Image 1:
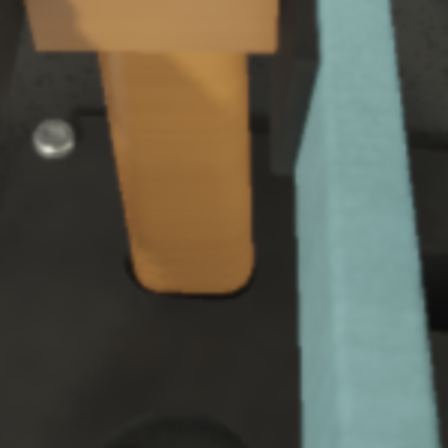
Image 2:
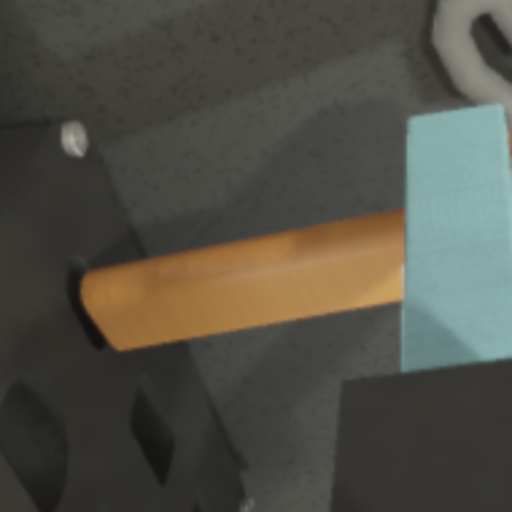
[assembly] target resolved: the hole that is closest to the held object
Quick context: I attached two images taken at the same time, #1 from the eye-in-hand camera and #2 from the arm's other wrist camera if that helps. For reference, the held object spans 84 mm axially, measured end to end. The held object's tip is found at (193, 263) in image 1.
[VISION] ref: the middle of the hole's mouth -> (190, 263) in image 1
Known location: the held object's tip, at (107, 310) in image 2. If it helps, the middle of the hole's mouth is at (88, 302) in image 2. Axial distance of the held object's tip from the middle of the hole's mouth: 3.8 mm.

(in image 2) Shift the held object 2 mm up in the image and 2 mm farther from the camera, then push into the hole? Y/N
No. Tilt the held object's back end 2.2° down in the image and 9.5° farther from the camera, pivoting on its tip. Then make that move, and push it straight in.
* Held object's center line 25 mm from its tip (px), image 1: (182, 157)
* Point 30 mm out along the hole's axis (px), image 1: (213, 117)
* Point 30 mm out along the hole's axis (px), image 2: (267, 276)
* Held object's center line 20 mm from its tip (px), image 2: (219, 289)
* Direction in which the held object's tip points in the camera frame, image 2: [-0.96, 0.19, 0.23]
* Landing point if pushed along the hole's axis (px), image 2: (85, 313)
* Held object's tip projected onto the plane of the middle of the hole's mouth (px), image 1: (190, 279)
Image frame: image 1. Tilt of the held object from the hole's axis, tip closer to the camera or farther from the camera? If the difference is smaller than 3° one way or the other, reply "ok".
Farther
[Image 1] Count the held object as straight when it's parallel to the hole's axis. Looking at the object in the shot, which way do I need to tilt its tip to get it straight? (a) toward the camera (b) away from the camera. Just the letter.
a
